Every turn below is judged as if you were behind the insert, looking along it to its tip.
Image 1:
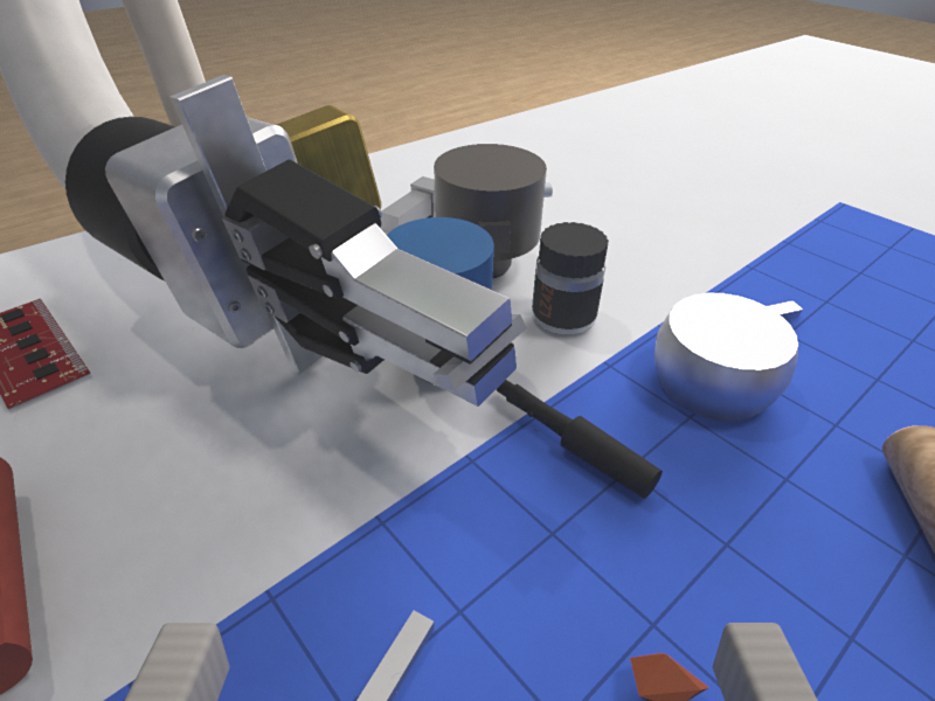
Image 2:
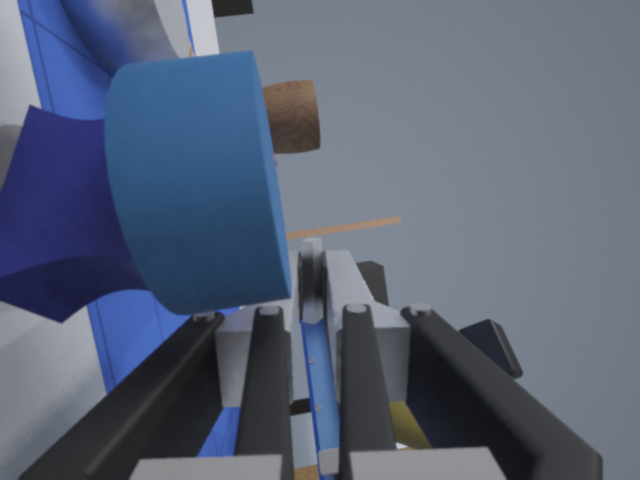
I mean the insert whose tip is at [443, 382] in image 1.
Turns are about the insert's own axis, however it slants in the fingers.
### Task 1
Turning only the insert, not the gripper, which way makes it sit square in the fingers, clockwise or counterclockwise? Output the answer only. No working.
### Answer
counterclockwise
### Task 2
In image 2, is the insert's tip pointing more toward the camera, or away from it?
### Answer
away
